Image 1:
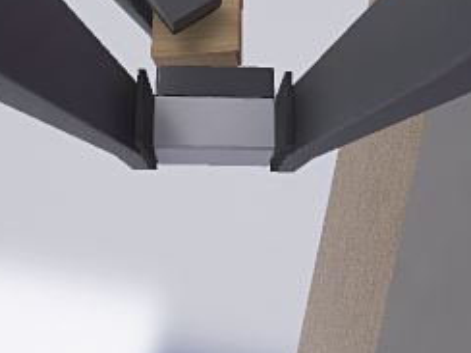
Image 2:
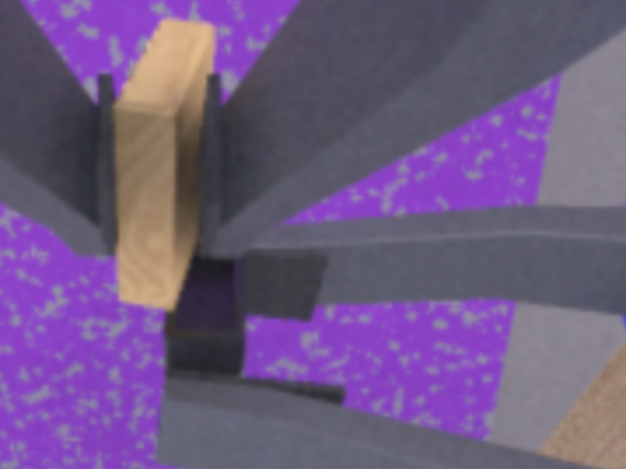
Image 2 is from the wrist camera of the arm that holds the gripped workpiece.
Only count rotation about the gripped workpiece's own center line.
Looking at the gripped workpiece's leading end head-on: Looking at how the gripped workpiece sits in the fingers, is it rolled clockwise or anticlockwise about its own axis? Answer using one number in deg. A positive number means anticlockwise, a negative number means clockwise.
+14

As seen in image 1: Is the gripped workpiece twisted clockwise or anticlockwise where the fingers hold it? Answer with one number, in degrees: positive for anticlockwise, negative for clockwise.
+14

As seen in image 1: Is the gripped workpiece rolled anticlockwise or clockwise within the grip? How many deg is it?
Anticlockwise, 14 degrees
